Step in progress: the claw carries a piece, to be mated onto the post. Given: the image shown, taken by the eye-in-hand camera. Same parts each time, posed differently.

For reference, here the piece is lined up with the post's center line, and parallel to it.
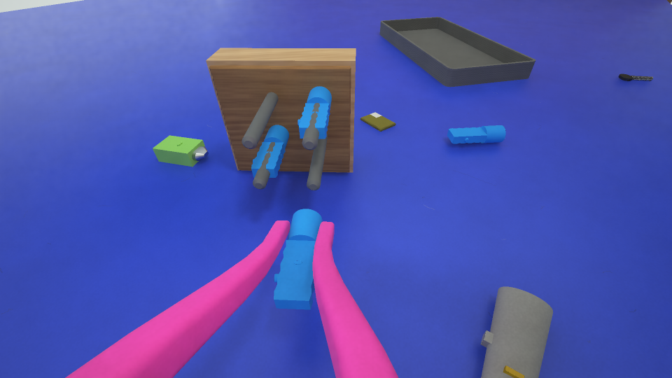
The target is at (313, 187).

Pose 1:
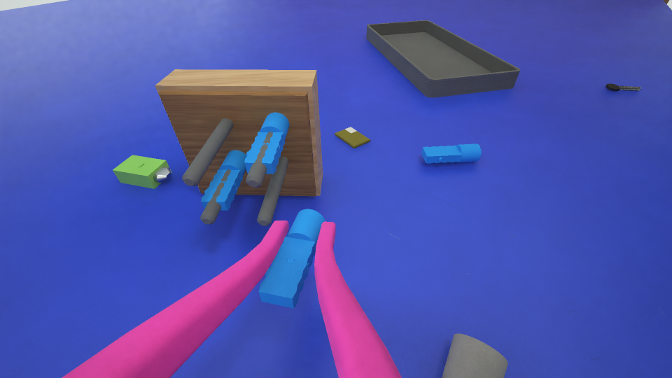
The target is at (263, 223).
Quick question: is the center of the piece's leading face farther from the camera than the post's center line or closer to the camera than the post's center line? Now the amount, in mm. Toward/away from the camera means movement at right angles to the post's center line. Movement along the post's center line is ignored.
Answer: Closer, 11.8 mm
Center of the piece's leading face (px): (311, 219)
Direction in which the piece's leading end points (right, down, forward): [0.22, -0.60, 0.77]

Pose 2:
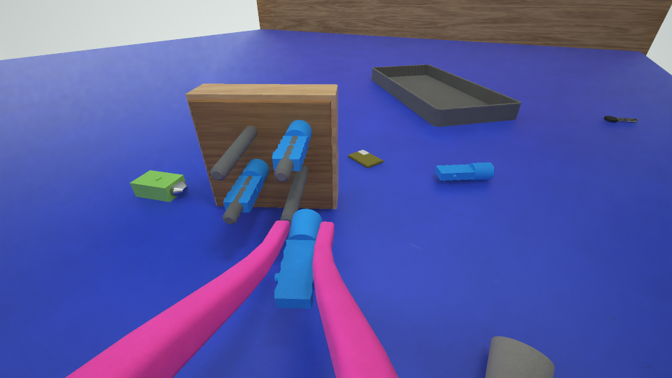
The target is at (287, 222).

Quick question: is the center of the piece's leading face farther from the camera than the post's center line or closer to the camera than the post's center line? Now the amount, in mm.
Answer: Closer, 6.6 mm
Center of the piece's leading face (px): (307, 219)
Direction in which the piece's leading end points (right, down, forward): [0.04, -0.63, 0.77]

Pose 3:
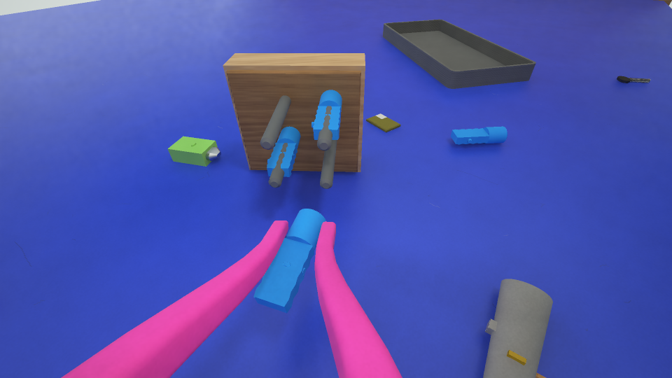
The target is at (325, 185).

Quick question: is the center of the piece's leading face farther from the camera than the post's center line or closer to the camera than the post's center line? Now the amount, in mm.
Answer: Closer, 4.5 mm
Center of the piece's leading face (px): (312, 218)
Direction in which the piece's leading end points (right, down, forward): [0.32, -0.71, 0.63]

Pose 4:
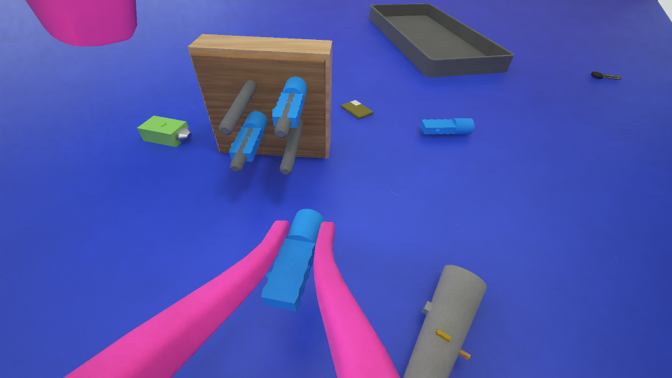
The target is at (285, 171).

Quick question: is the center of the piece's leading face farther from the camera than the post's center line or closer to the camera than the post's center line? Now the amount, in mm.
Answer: Closer, 8.2 mm
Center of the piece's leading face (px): (310, 218)
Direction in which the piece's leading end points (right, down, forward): [0.20, -0.66, 0.72]

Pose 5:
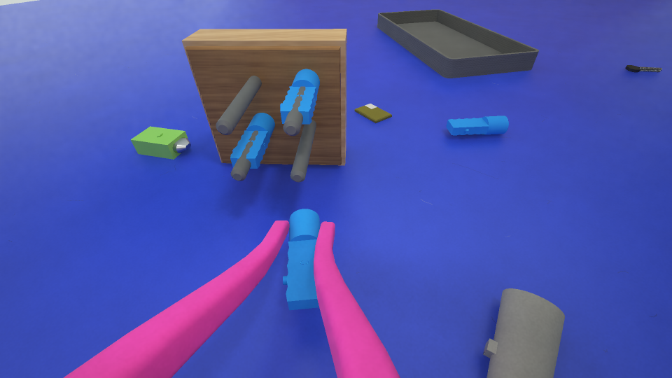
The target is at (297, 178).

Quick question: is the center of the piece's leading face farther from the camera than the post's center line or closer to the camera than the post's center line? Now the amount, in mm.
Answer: Farther, 9.5 mm
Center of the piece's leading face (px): (304, 218)
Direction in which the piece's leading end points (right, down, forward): [-0.10, -0.65, 0.75]

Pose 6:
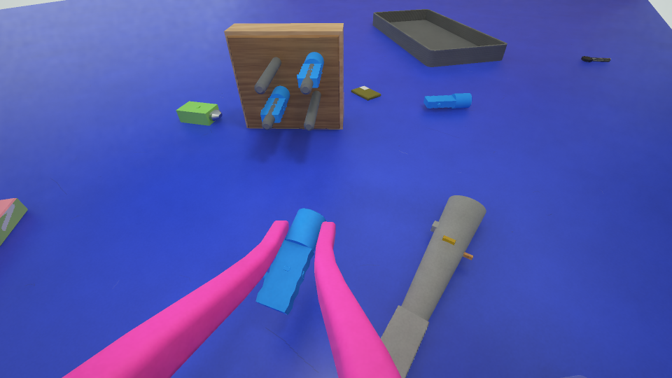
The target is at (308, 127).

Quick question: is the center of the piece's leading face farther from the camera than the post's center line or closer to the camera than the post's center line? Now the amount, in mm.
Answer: Closer, 3.0 mm
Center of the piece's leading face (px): (312, 215)
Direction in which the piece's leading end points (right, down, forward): [0.34, -0.82, 0.46]

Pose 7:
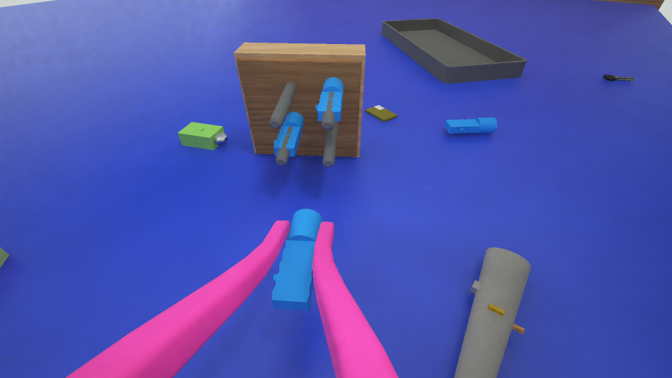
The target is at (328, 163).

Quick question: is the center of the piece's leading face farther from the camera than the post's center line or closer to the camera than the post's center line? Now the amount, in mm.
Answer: Closer, 3.5 mm
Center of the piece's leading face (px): (307, 218)
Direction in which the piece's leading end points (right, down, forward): [0.07, -0.67, 0.74]
